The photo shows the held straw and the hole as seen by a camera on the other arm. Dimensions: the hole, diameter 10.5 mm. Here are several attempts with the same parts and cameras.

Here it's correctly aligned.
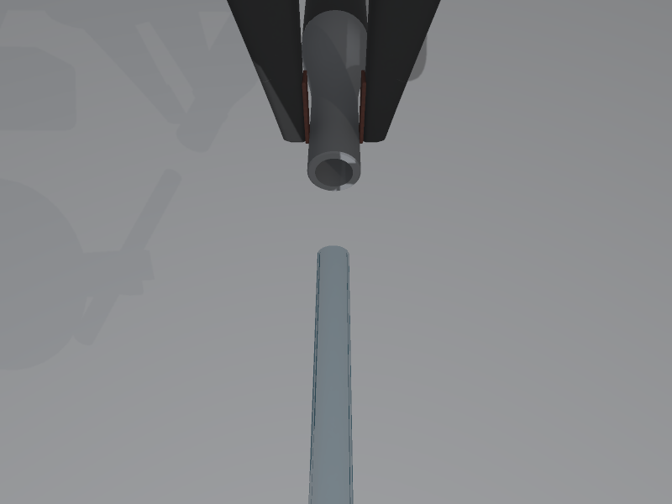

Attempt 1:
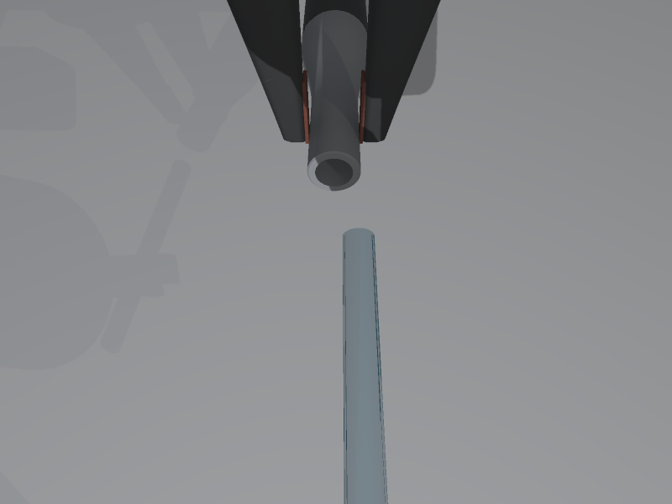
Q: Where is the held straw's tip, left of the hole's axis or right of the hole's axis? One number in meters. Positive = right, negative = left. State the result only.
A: 0.006
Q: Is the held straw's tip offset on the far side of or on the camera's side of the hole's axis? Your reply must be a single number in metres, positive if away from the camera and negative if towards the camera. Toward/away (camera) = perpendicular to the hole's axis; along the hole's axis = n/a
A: -0.003
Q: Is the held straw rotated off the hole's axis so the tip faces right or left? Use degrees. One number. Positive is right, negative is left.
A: 0
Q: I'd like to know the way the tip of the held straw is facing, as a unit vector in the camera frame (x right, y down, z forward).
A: [0.00, -0.86, 0.51]

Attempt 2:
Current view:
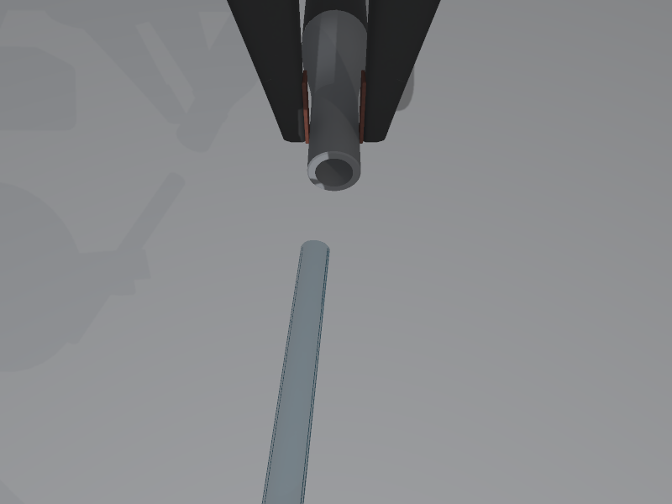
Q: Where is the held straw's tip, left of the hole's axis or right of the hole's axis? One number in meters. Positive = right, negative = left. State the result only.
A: -0.004
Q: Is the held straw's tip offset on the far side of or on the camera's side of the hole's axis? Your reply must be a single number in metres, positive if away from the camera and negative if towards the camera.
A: 0.007
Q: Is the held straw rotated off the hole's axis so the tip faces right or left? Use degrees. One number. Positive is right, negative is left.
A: 4
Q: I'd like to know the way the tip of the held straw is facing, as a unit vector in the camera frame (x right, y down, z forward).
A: [0.07, -0.79, 0.61]

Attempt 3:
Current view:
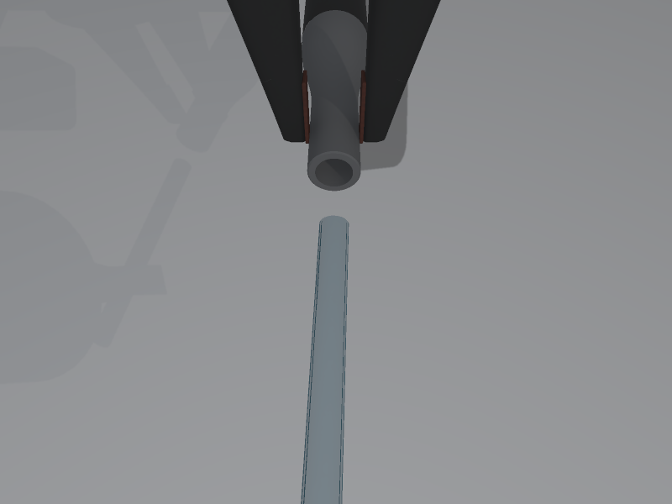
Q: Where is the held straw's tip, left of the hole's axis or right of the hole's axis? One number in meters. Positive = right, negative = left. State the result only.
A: 0.000
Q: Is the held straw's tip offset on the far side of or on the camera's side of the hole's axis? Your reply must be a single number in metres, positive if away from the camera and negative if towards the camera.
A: 0.002
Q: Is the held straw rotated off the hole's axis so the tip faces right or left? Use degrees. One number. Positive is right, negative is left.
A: 2
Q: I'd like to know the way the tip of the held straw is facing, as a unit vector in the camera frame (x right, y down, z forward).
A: [0.03, -0.85, 0.52]

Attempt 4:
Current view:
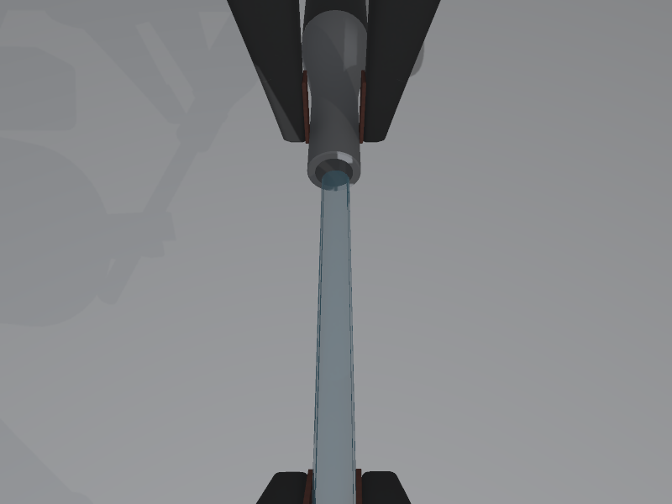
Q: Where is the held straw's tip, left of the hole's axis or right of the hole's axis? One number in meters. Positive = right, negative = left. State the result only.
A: 0.000
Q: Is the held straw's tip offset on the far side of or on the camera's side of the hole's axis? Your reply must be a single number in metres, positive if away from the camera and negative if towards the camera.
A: 0.000
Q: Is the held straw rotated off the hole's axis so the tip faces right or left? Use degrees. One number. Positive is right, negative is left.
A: 0
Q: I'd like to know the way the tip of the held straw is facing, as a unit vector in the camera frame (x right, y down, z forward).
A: [0.00, -0.80, 0.59]

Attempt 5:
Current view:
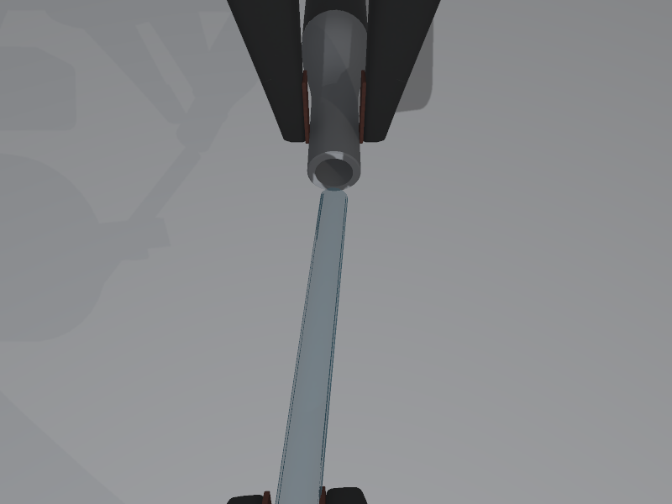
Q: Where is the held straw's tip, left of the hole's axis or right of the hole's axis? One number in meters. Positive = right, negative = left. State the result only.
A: 0.000
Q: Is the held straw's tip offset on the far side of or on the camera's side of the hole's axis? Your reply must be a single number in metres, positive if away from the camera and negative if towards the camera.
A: 0.003
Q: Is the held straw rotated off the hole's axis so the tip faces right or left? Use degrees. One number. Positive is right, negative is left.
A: 4
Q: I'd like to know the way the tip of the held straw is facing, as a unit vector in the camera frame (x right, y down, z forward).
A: [0.08, -0.77, 0.64]

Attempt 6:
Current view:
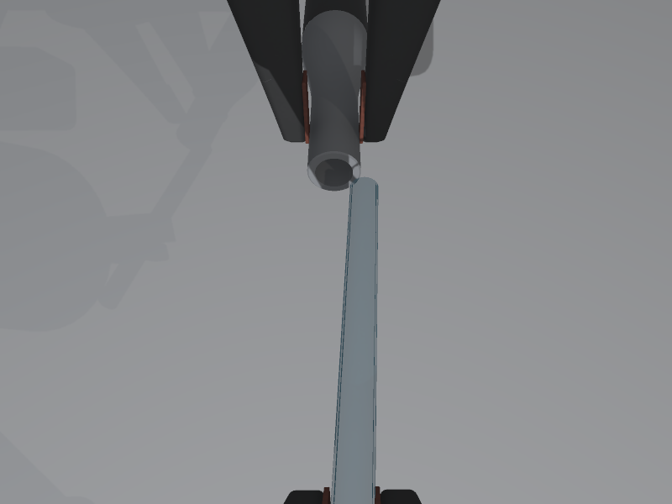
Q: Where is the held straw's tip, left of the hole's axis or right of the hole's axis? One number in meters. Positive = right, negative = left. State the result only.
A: 0.008
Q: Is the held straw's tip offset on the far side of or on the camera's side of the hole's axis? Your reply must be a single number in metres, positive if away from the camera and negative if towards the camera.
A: 0.000
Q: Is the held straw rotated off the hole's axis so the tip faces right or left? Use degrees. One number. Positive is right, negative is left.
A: 3
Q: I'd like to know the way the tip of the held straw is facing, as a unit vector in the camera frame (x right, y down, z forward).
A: [0.06, -0.81, 0.59]

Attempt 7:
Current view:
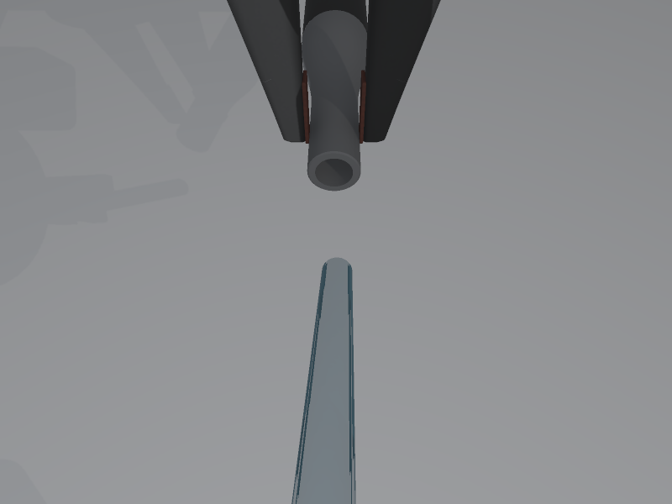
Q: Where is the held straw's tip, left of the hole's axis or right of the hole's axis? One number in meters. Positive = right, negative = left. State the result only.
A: 0.001
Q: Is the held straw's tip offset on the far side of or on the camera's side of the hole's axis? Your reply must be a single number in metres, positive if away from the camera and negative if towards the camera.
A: 0.006
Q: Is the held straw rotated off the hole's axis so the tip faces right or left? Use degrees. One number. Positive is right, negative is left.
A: 2
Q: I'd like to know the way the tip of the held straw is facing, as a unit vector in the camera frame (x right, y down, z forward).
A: [0.03, -0.39, 0.92]
